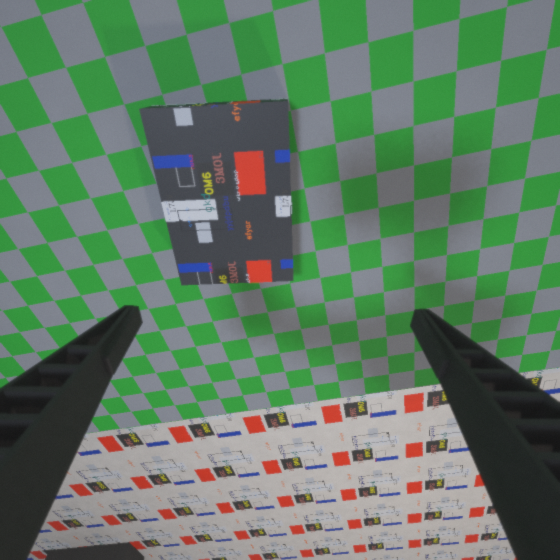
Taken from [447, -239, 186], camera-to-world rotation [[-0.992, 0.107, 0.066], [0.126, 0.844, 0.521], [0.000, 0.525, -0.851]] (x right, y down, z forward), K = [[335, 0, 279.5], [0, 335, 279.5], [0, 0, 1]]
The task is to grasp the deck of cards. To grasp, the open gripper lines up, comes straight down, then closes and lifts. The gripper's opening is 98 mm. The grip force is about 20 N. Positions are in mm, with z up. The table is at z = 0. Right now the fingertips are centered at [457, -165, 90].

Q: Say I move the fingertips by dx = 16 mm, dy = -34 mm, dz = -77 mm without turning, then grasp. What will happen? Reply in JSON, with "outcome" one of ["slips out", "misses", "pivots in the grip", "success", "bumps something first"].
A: {"outcome": "success"}

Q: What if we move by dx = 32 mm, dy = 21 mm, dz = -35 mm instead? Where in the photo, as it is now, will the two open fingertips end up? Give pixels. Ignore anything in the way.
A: [118, 311] and [318, 314]

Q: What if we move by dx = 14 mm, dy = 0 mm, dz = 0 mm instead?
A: [104, 317] and [372, 320]
